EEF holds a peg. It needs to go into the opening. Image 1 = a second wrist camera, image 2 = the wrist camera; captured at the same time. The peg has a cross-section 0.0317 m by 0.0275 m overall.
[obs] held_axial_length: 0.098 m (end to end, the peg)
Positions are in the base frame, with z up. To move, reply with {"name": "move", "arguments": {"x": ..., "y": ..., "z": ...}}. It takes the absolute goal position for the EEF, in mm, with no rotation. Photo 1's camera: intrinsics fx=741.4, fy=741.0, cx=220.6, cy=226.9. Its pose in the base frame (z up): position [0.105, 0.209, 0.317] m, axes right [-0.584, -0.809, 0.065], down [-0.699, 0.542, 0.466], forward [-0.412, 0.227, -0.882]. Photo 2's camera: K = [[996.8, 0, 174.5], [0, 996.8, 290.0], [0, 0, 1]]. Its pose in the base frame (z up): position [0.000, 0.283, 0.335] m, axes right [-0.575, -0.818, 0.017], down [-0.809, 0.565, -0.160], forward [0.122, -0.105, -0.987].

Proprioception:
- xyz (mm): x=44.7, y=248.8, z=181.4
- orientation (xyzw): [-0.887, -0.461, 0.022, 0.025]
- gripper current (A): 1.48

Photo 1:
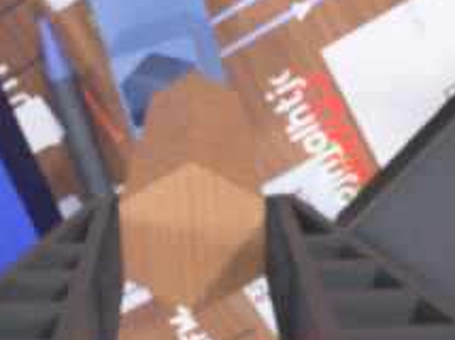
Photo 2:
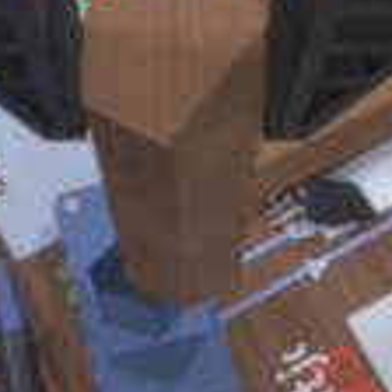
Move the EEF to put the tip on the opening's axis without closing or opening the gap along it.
{"name": "move", "arguments": {"x": 48.6, "y": 258.7, "z": 181.4}}
